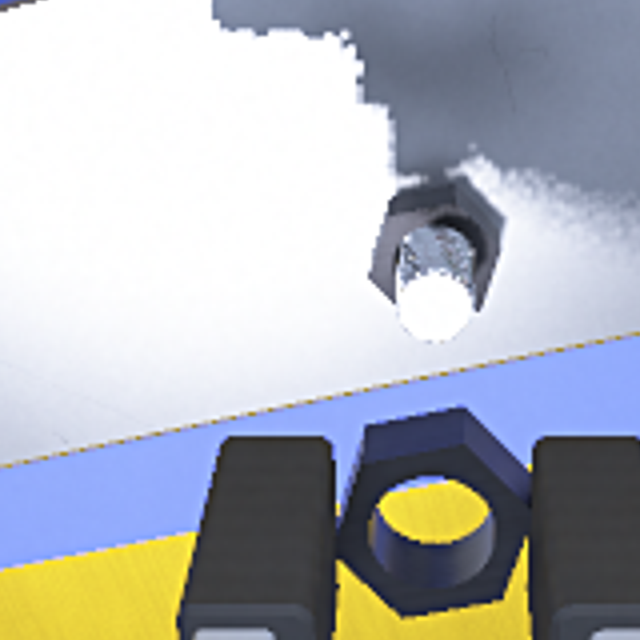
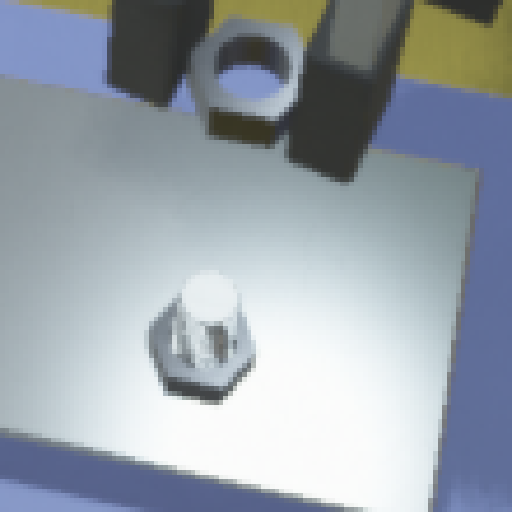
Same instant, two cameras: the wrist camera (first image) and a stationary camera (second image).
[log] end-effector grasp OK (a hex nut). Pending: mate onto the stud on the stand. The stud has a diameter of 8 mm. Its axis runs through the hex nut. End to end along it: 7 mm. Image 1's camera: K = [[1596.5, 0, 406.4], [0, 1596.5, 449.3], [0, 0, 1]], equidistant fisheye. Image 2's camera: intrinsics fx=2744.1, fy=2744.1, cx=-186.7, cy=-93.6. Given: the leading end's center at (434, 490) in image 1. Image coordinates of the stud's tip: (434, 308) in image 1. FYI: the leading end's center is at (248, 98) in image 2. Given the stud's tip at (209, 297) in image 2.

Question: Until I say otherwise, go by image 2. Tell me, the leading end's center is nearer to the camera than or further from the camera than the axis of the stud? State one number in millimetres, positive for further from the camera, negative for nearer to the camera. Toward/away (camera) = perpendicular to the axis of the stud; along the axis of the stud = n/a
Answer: +4
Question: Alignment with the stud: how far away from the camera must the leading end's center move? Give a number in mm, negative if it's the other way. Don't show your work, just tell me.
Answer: -4
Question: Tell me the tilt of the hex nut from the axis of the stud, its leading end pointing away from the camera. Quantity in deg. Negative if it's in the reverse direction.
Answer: -2
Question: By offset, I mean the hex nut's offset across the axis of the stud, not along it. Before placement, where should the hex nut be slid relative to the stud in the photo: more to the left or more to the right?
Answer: It should be slid more to the left.
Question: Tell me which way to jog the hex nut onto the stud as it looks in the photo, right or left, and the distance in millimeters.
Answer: Left, 1 millimeter
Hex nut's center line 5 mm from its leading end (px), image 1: (433, 522)
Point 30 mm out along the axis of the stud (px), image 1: (435, 444)
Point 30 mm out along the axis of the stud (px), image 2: (226, 186)
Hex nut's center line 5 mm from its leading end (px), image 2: (251, 75)
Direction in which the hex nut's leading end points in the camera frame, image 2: [0.06, 0.59, 0.80]
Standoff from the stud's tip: 45 mm
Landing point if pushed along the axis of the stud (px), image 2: (221, 272)
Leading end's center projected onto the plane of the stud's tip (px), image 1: (434, 271)
